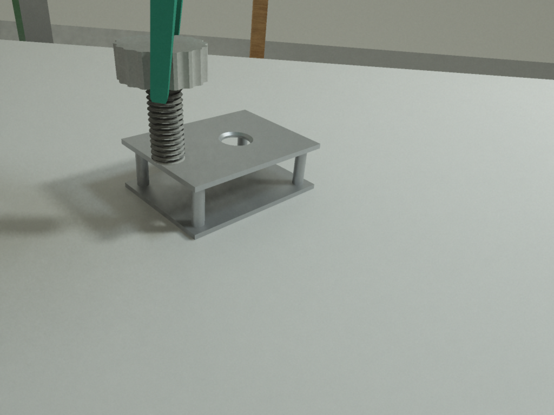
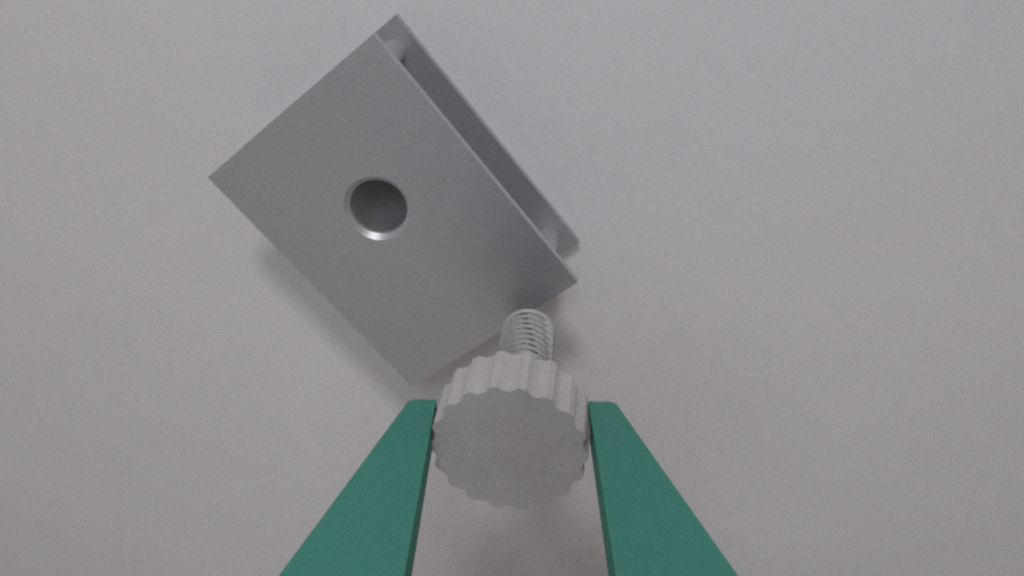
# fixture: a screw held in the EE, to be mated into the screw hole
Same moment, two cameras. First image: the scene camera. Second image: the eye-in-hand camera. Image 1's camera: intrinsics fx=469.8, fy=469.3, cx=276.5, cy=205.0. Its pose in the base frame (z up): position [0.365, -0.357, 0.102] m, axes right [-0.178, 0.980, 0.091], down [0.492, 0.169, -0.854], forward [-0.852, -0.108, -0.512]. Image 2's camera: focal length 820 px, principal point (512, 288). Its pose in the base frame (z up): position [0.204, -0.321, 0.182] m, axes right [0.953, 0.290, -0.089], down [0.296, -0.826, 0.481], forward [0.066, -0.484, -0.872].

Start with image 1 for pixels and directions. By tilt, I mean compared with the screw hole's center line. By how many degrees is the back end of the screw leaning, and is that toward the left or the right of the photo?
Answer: 2°, toward the left.
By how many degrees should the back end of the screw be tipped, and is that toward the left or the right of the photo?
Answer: 2°, toward the right.
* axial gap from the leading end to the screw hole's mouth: 5.5 mm
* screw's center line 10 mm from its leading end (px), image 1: (166, 132)
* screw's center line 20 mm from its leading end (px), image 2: (519, 385)
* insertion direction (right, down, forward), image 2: [0.09, -0.48, 0.87]
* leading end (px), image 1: (168, 159)
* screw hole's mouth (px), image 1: (235, 138)
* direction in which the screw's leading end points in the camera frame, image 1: [-0.06, 0.87, 0.50]
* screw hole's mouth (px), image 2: (377, 208)
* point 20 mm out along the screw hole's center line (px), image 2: (353, 249)
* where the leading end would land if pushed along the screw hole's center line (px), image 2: (530, 317)
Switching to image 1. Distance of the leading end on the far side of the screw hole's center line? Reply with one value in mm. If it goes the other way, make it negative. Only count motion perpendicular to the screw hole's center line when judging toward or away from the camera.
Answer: -33.2
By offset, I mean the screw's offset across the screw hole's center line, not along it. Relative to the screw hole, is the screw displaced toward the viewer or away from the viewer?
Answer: Toward the viewer
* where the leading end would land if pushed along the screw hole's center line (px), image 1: (168, 172)
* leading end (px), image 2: (529, 330)
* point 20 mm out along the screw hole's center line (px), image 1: (238, 93)
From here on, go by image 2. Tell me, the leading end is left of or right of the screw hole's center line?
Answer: right
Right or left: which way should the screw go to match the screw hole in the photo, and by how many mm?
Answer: Left, 39.6 mm
